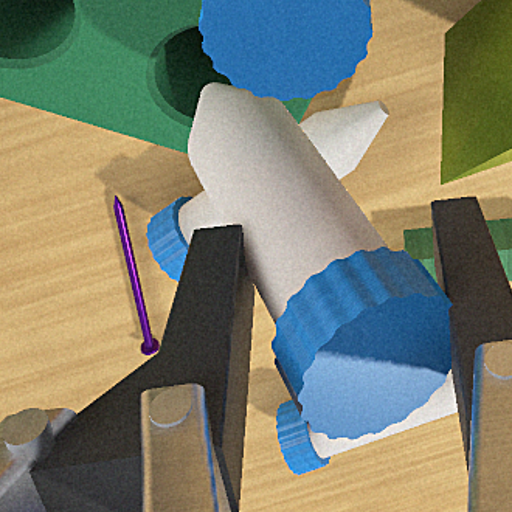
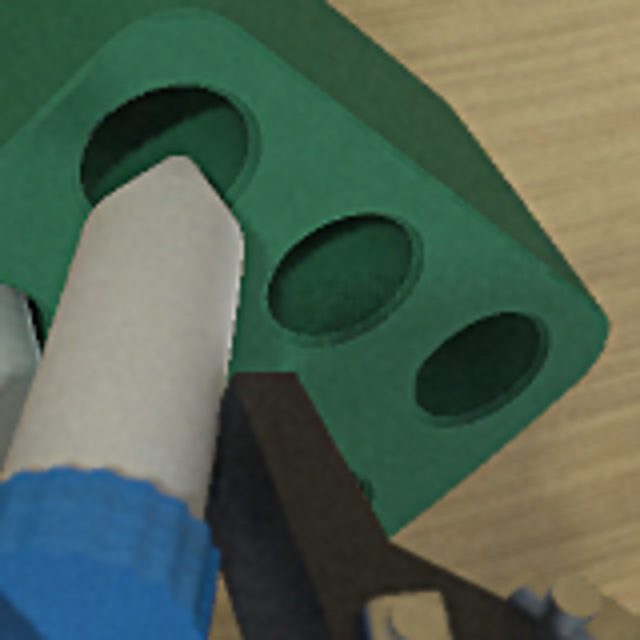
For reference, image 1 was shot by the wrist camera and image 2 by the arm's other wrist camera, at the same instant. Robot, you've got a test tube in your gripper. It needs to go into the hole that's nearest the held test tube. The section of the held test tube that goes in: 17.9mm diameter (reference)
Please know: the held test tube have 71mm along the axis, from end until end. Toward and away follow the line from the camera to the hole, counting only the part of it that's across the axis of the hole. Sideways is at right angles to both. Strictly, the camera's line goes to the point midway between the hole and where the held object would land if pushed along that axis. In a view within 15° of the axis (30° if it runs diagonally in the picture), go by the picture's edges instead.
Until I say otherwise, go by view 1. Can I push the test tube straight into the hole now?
No. Swing the test tube's back end 21° left and 7° away from the camera, pivoting on its tip. Then guide it straight in.
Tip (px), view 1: (213, 93)
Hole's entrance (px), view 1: (214, 78)
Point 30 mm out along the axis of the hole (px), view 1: (197, 184)
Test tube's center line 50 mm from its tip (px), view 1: (318, 262)
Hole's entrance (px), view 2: (168, 165)
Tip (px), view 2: (178, 171)
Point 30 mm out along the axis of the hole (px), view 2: (238, 330)
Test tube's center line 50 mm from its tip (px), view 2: (110, 463)
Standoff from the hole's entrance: 2.9 mm
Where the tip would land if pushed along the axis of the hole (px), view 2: (172, 157)
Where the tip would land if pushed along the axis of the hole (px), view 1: (214, 84)
